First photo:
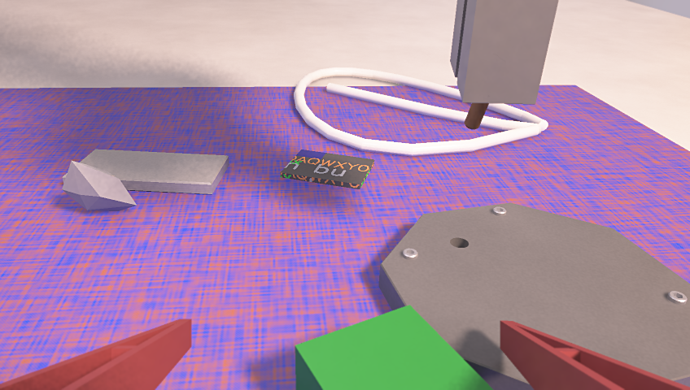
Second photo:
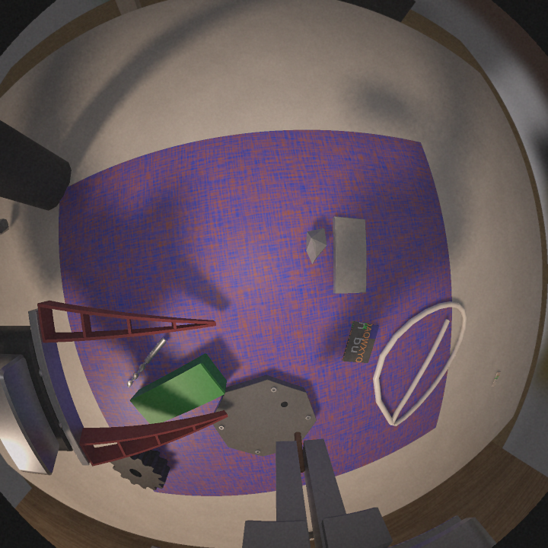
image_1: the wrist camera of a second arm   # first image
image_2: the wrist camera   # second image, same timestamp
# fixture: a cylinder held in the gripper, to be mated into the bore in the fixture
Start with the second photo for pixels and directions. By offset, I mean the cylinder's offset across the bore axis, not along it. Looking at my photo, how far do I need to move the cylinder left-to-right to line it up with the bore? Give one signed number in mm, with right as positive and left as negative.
-3 mm

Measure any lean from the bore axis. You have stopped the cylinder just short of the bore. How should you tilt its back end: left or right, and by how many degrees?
Right, 9°

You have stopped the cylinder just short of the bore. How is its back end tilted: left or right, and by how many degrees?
Left, 9°

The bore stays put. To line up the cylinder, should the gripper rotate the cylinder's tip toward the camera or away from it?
Rotate the tip 10° away from the camera.

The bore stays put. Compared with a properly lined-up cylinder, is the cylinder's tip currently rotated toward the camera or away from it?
The tip is rotated 10° toward the camera.

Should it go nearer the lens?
No

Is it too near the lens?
Yes

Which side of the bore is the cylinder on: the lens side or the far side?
the lens side
